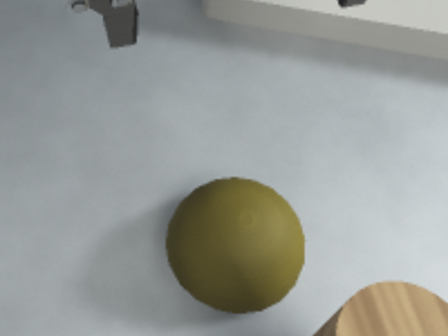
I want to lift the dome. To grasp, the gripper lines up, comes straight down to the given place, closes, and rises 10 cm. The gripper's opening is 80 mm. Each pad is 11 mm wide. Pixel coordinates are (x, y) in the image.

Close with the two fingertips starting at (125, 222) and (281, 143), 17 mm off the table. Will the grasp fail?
Yes
